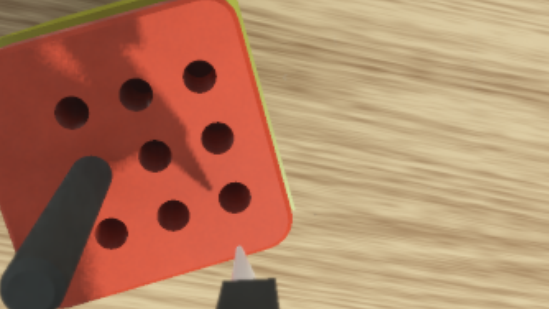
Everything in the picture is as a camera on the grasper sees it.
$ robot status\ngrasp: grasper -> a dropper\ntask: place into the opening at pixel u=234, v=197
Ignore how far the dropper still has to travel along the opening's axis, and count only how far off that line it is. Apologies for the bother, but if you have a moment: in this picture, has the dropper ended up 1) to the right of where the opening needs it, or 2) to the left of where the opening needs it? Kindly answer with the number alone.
2
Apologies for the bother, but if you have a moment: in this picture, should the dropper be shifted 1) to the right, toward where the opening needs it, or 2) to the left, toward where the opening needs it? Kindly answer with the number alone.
1
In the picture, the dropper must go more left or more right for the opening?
More right
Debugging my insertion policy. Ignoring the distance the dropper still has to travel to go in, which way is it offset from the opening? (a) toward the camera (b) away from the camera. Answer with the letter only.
b
